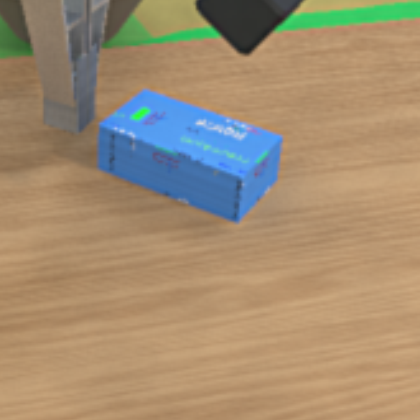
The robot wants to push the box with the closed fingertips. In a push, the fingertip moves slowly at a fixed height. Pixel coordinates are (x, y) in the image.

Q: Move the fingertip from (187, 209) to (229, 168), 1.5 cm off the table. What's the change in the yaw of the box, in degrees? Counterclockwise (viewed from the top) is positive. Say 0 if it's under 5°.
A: 27
